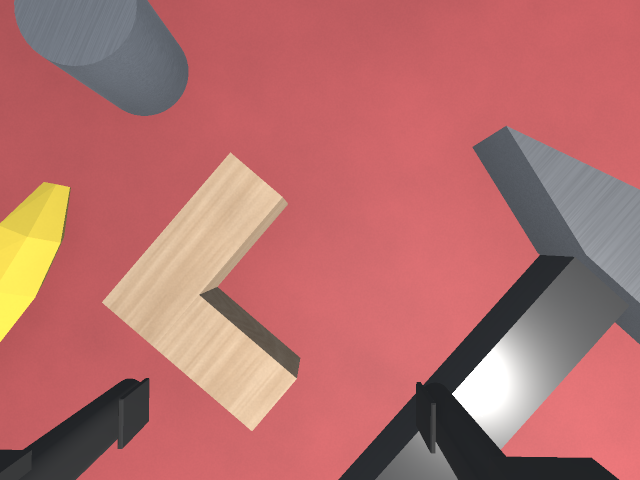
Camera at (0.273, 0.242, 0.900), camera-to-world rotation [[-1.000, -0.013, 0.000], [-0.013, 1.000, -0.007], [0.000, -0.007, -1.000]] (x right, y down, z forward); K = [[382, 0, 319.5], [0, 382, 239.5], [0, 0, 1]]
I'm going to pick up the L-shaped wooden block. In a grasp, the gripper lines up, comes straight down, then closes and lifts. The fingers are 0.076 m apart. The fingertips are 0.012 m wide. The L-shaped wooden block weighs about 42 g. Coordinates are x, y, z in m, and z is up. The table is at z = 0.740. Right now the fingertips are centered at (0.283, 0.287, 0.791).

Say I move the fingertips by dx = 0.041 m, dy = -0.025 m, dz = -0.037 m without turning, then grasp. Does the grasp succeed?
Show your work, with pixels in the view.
Open fingertips: (87, 294) and (286, 297)
Their height above the table: 0.014 m
Way in: clear.
The fingers overlap it by 0.010 m from their tips.
Width at the pads: 0.044 m
Once gripped, the pads press on it about 20° from head-on.
Weight: about 42 g
Center of mass: (214, 290), 0.014 m horizontally from the middle of where it's gripped
The pads can hold that.
Answer: Yes
